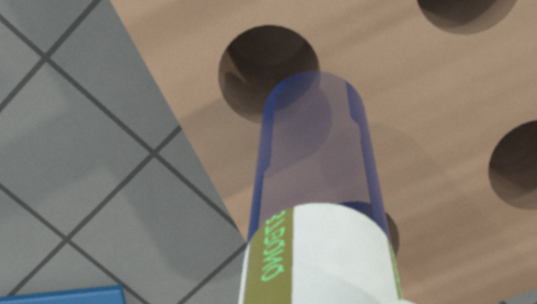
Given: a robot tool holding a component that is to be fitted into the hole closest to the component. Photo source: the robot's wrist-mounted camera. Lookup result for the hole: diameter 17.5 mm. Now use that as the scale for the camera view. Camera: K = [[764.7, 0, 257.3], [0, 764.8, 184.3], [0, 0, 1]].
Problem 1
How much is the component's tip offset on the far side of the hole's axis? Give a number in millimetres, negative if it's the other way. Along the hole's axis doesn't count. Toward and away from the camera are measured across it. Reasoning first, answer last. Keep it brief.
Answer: Leading end at (313, 118), hole at (269, 76)
Gap along the axis ≈ 7.0 mm
Pushed straight in, it lands at (311, 104)
Its miss has a component of 33.8 px further from the camera
Scale that way ≈ 5.62 px/mm
Offset = 33.8 / 5.62 = 6.0 mm
So: 6.0
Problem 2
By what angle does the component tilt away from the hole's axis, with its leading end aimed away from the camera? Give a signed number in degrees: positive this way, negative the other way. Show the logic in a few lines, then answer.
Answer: If it were straight, the component would be seen about 19° from end-on
It's seen about 22° from end-on
Its back end leans 22 - 19 = 3° further from the camera, so its leading end points nearer to the camera
So: -3
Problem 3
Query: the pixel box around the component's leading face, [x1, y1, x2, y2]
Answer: [267, 73, 360, 159]
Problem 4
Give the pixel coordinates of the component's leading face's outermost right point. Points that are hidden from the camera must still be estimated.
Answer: (360, 113)
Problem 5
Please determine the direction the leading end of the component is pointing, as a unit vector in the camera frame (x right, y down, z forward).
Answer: [0.05, -0.46, 0.89]
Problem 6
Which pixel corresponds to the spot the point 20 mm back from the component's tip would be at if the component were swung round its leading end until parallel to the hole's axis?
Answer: (322, 164)
